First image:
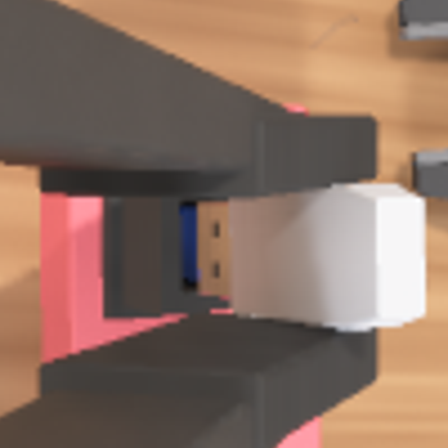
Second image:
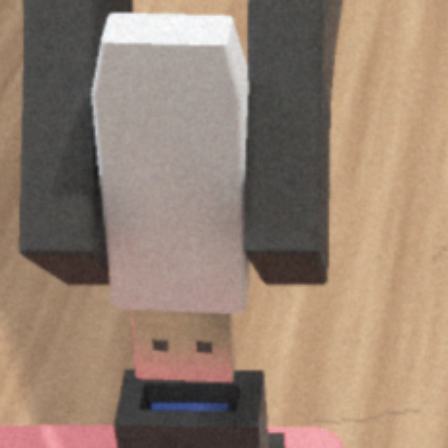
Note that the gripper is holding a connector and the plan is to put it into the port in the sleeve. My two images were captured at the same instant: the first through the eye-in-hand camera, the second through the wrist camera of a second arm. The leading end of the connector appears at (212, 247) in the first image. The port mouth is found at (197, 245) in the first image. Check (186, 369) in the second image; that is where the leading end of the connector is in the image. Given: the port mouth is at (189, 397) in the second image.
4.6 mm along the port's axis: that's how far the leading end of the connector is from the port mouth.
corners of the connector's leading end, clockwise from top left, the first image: (196, 202), (227, 201), (228, 292), (197, 294)
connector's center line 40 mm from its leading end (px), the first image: (370, 255)
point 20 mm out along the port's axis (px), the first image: (267, 256)
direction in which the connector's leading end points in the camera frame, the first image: [-0.50, 0.05, 0.87]
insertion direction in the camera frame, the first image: [-0.50, 0.00, 0.86]
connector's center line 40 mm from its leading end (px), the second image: (170, 83)
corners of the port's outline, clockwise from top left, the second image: (143, 383), (240, 384), (237, 410), (138, 410)
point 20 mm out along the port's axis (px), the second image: (174, 270)
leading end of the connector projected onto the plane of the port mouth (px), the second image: (189, 397)
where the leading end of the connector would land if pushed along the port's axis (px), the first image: (197, 245)
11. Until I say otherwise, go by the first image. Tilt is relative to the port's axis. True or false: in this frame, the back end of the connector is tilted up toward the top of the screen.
True
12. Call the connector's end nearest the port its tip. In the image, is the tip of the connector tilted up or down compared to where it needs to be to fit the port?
down
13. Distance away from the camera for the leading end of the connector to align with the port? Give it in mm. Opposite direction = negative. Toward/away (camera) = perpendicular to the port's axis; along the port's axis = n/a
0.0
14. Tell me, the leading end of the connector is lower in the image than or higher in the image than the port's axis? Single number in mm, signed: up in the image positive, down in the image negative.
0.0
